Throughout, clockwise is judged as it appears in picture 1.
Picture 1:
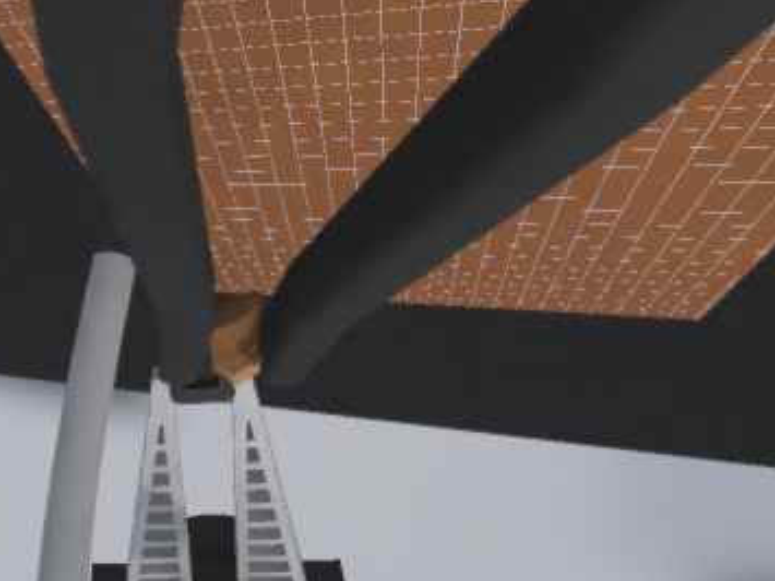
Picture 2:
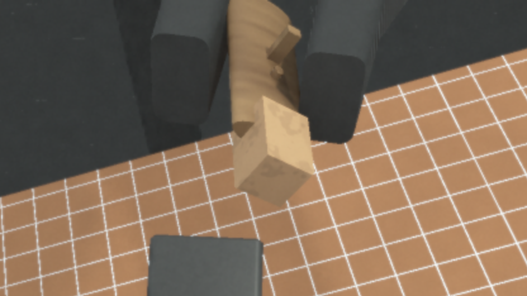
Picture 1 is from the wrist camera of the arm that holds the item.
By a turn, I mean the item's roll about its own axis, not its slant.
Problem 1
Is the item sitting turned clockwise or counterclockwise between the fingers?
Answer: Counterclockwise
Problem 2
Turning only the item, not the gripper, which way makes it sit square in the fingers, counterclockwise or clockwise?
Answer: Clockwise
